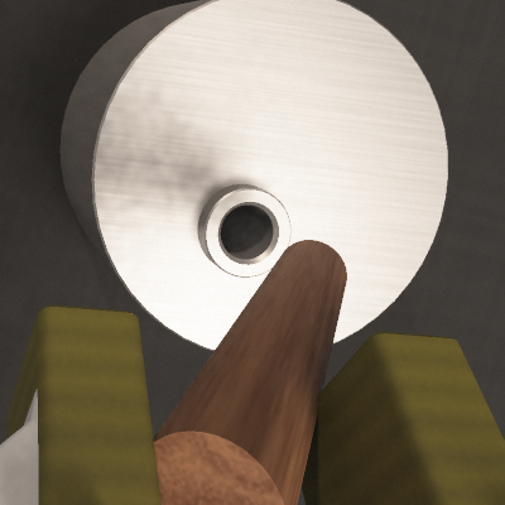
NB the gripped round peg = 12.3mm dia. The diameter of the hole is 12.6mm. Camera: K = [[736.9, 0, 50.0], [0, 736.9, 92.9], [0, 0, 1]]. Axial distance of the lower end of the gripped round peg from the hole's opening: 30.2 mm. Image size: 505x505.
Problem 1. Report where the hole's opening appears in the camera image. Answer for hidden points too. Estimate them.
(248, 233)

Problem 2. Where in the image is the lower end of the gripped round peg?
(311, 272)

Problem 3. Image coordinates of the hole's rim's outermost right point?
(275, 232)

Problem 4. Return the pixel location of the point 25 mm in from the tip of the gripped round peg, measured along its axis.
(297, 305)

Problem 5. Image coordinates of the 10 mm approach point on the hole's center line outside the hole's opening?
(267, 244)

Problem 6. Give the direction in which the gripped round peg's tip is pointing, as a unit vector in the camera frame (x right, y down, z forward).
[0.41, 0.02, 0.91]

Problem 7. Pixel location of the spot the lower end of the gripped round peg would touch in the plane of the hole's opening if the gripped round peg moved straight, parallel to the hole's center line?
(247, 233)

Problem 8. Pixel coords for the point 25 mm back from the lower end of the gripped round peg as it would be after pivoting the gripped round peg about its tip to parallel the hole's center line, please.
(390, 321)

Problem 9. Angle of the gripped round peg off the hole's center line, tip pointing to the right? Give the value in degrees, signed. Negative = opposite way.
32

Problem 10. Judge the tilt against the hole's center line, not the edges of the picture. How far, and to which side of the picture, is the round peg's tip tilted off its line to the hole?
32° to the right

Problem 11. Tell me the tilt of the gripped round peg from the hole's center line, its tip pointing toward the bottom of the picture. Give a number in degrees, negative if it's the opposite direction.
4

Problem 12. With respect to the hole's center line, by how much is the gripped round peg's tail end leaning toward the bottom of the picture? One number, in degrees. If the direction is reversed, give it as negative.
-4

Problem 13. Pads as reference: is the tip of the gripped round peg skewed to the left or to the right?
Right
